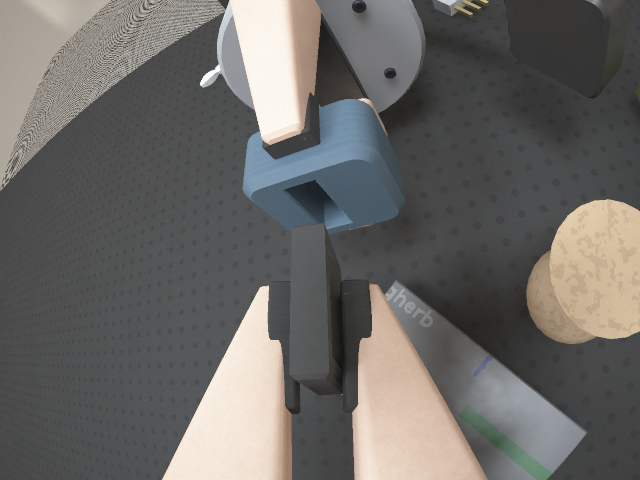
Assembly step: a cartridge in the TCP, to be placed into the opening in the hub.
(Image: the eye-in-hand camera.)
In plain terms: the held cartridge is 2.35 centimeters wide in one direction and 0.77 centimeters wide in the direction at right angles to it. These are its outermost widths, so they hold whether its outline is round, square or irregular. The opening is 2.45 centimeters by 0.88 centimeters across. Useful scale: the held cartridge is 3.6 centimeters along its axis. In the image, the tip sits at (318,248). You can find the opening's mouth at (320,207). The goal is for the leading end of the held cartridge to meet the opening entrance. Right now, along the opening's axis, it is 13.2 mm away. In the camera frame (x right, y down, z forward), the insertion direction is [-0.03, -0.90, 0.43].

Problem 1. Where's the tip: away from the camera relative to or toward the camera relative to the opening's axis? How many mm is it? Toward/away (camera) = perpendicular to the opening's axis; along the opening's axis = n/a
2 mm toward
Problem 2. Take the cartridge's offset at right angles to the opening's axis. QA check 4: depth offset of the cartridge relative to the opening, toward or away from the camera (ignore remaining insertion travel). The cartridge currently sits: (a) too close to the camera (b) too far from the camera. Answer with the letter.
a
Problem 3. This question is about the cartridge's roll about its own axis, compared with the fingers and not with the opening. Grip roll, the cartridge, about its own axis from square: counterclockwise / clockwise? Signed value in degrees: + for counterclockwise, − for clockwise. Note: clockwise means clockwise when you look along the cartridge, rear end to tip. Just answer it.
+12
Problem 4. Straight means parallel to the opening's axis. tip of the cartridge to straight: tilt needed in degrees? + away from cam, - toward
-7°
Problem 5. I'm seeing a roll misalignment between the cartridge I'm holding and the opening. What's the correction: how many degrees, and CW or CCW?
14° CCW
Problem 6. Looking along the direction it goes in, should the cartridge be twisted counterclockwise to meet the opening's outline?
Yes.
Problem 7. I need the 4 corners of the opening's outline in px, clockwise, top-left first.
(284,190), (314,181), (351,222), (324,228)
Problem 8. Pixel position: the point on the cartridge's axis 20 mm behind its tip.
(320,321)
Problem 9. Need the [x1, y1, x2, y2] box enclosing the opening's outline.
[284, 181, 351, 228]
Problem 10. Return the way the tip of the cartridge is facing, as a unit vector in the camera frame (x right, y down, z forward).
[-0.02, -0.84, 0.54]
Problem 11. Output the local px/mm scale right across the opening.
3.6
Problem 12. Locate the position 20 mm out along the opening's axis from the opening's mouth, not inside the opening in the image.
(322,275)
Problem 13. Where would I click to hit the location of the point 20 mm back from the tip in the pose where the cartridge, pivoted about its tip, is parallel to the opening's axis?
(321,324)
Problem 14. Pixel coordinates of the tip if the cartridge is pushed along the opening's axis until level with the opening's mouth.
(317,204)
